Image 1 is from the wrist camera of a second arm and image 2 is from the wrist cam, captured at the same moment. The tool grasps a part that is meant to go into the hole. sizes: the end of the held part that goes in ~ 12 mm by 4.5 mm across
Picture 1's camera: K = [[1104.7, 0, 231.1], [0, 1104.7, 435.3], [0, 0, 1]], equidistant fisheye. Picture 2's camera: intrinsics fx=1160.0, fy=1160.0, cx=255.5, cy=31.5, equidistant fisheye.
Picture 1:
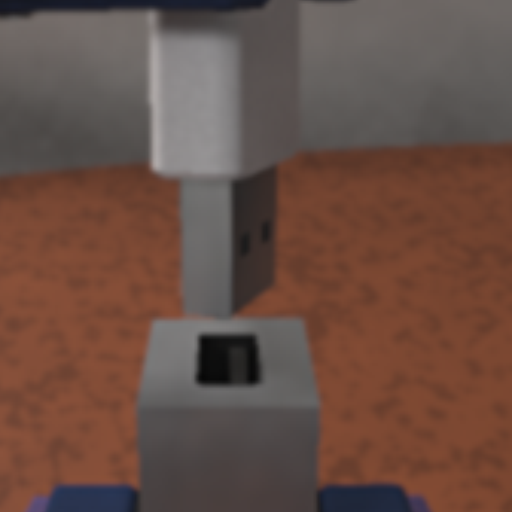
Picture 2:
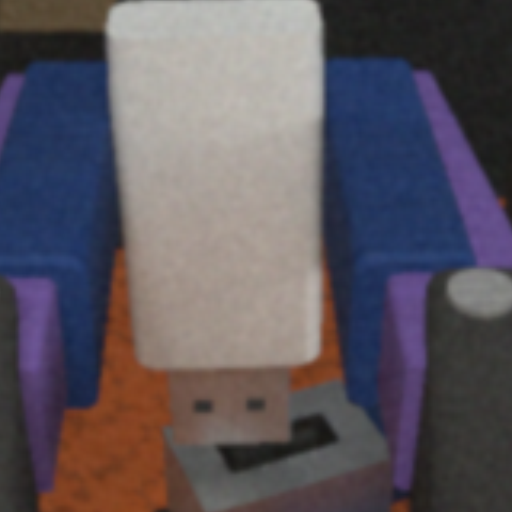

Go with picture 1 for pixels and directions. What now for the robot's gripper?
Turn the part 21° counterclockwise, as seen from its tail end. Shift the part 5 mm closer to the camera. Then guide it straight in.

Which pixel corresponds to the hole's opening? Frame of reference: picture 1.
(228, 358)

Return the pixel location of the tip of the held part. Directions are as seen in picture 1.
(231, 299)

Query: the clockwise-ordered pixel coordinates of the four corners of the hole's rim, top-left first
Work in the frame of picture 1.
(198, 333), (257, 333), (261, 385), (194, 385)

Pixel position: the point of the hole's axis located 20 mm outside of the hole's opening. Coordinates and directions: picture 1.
(227, 121)

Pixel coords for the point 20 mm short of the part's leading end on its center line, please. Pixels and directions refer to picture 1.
(229, 70)

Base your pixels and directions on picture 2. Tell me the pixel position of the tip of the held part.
(231, 429)

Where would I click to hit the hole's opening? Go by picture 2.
(277, 442)

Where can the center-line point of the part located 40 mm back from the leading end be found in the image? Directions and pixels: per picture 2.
(216, 93)

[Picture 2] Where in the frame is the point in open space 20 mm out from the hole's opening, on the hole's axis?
(279, 297)

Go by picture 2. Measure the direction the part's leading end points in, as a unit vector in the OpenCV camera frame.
[0.02, 0.90, 0.43]

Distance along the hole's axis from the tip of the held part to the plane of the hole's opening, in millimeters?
4 mm

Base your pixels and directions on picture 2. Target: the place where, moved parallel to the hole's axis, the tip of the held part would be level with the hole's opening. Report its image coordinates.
(231, 453)

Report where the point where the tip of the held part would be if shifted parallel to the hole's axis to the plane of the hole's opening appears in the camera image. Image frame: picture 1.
(231, 338)

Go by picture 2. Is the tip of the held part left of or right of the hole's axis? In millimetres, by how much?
Left, 5 mm

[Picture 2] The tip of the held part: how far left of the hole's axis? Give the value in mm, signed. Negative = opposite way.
5

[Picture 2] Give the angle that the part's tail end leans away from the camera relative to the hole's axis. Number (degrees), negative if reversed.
-1
